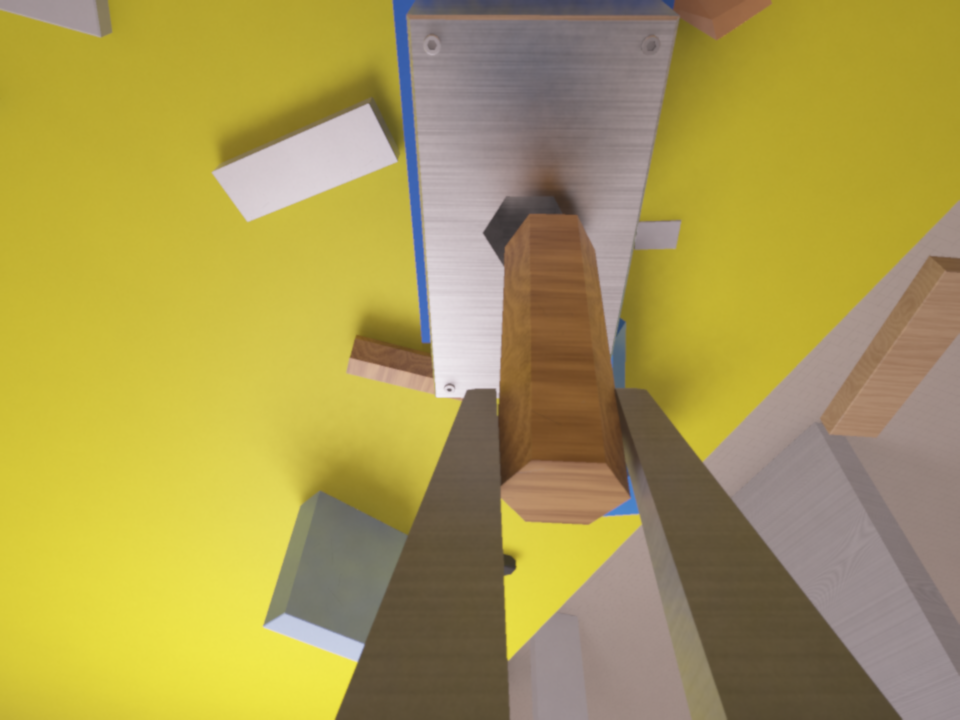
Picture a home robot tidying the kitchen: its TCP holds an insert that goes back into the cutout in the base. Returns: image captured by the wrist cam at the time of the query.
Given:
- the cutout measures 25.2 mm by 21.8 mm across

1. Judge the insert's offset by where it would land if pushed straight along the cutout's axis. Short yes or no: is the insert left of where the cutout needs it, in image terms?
No
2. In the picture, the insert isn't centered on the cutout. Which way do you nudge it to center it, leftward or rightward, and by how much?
Leftward, 5.6 mm
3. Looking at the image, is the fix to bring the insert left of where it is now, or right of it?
The fix is to bring it left.
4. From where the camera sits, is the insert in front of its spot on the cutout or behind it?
behind
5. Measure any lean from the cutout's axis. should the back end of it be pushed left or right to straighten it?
right
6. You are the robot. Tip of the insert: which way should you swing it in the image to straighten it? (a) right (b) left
b
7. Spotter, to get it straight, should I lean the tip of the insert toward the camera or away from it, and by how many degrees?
Away from the camera, 5.0°
